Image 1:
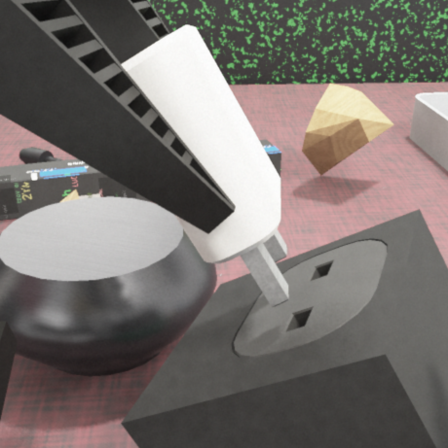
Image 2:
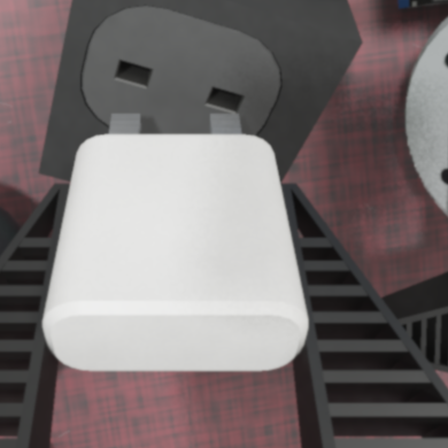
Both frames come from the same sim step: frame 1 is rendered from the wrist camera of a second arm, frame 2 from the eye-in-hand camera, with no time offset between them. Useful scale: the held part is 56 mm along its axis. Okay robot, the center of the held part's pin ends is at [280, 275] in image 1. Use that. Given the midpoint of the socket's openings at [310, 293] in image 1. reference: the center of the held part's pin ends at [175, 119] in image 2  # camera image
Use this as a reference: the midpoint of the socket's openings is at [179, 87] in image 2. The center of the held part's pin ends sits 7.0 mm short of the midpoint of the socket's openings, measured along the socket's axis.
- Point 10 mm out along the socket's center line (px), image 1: [289, 257]
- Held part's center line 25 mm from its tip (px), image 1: [225, 183]
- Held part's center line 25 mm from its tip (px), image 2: [175, 197]
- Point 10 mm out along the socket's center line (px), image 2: [176, 113]
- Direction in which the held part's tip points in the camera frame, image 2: [0.00, -0.63, 0.77]
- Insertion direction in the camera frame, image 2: [0.07, -0.63, 0.77]
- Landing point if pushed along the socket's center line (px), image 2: [177, 101]
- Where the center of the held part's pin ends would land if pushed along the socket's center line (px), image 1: [295, 299]
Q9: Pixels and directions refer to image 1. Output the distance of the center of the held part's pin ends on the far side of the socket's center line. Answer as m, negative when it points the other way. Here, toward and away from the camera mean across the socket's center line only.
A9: 0.001
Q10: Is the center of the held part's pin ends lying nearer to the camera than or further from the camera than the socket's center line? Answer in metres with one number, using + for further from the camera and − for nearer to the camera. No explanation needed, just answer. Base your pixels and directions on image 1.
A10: 0.001
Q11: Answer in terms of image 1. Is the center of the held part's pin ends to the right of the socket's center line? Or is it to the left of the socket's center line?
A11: Left
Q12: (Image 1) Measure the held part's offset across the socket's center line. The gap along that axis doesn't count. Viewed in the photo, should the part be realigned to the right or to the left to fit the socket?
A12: Right
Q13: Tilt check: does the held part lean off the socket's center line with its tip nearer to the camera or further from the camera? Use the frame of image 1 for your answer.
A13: Further
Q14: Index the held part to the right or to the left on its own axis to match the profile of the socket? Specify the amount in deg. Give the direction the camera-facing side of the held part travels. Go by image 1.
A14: 16.4° left
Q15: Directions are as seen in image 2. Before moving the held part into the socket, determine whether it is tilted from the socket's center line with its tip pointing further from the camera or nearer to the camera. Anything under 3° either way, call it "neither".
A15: neither
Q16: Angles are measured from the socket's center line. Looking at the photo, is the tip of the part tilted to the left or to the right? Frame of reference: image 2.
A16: To the left.
